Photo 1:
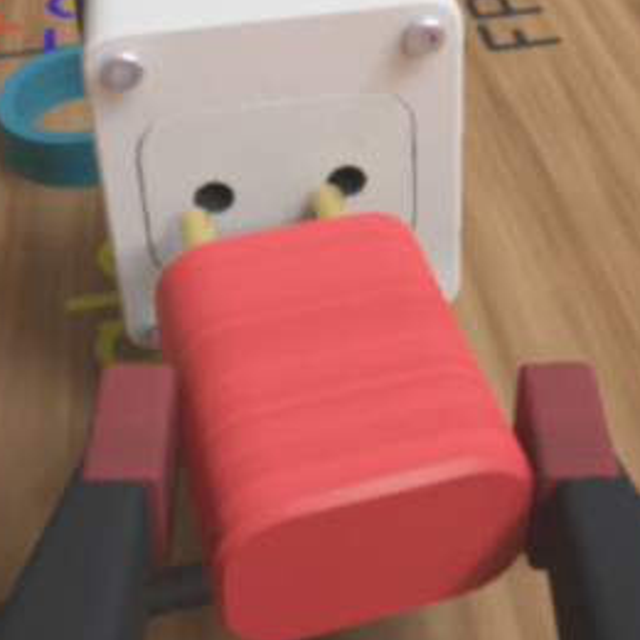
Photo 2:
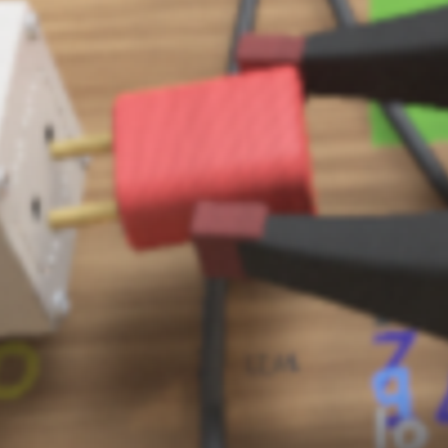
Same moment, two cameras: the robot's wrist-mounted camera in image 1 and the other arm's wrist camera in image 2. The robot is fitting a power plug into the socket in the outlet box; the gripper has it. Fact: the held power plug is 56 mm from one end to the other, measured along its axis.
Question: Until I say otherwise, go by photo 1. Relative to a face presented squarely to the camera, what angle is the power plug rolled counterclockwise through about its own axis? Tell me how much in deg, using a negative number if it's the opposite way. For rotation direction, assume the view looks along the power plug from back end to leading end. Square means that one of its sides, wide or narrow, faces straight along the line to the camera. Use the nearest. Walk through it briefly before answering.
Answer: Across its leading end, its midline runs from [179, 221] to [338, 192]
Square to the camera, that would run from [182, 235] to [336, 178]
So it's rolled about 13° clockwise
So: -13
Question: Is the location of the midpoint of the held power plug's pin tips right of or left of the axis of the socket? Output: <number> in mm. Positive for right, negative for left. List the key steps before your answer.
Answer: Leading end at [260, 206], socket at [280, 189]
Gap along the axis ≈ 1.6 mm
Pushed straight in, it lands at [259, 199]
Its miss has a component of 22.6 px left
Scale that way ≈ 7.01 px/mm
Offset = 22.6 / 7.01 = 3.2 mm
So: -3.2
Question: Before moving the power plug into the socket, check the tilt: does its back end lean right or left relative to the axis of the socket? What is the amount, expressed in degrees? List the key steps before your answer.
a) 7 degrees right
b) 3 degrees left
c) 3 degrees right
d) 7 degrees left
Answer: Leading end at [260, 206]
50 mm back along its center line: [363, 507]
If it were straight, that would be at [303, 519]
The difference has a component of 61.4 px right
At about 9.38 px/mm, that's 61.4 / 9.38 = 6.5 mm
Its back end leans asin(6.5 / 50) = 7° that way, so its leading end points left
So: a
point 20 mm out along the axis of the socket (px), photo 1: [297, 291]
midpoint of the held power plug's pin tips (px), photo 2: [49, 186]
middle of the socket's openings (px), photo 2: [43, 171]
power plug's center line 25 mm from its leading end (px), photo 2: [165, 166]
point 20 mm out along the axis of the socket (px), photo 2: [134, 165]
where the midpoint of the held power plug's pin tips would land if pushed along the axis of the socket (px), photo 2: [42, 186]
